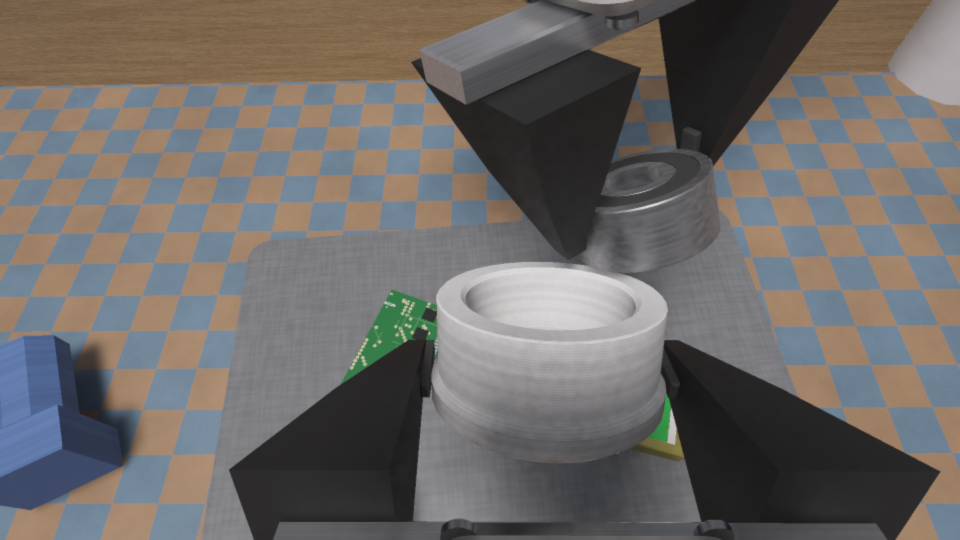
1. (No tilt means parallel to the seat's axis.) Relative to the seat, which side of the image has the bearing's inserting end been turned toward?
Right
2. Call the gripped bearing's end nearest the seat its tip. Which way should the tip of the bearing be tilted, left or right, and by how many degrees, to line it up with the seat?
Left, 16 degrees
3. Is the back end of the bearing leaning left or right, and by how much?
Left, 16°
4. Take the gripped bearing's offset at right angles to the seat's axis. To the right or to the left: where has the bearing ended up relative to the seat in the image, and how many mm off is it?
To the right, 19.9 mm
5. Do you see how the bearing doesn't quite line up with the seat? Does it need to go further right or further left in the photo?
It needs to go further left.
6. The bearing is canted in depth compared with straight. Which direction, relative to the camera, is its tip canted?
Away from the camera
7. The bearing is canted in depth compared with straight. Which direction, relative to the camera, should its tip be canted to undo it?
Toward the camera
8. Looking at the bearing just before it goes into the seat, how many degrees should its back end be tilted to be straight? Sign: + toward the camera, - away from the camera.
-14°
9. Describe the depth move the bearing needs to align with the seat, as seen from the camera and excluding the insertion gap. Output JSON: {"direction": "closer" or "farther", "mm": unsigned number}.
{"direction": "closer", "mm": 27.9}
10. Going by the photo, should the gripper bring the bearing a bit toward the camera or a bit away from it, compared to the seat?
A bit toward the camera, 27.9 mm.
